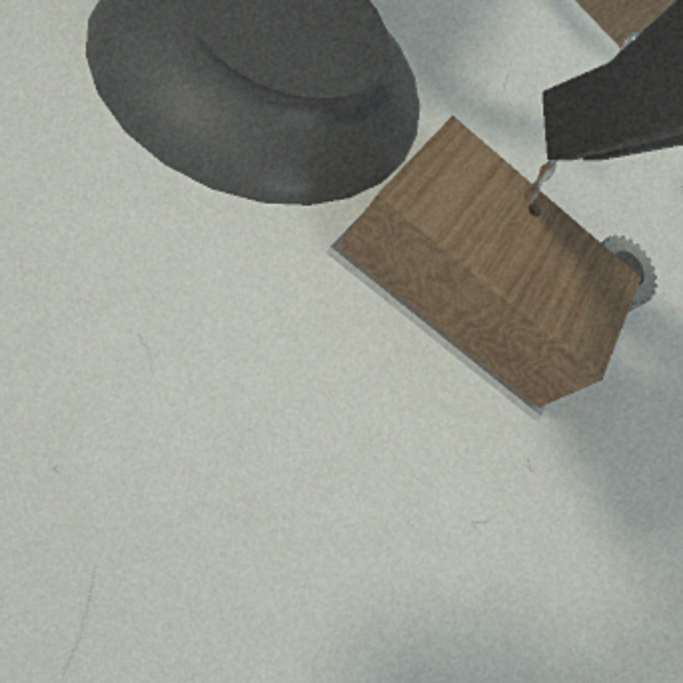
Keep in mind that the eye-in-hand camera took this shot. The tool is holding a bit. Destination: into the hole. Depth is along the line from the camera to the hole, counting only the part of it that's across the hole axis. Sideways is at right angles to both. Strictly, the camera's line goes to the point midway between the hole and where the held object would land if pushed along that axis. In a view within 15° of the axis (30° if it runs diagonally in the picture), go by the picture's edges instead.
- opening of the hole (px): (534, 210)
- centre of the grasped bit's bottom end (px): (527, 198)
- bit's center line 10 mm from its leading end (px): (541, 177)

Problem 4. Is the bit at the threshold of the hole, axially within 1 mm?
yes
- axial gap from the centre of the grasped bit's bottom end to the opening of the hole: 0.5 mm
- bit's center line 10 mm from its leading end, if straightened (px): (545, 182)
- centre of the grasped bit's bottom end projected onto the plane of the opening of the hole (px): (526, 198)
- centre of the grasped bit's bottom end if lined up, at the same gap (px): (535, 209)

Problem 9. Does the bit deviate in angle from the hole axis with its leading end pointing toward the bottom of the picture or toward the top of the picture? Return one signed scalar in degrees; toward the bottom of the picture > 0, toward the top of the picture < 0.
10

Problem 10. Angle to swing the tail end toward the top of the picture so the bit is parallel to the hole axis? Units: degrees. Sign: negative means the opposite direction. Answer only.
-10

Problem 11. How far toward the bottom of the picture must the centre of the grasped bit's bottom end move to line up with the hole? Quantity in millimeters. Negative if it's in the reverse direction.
4.2
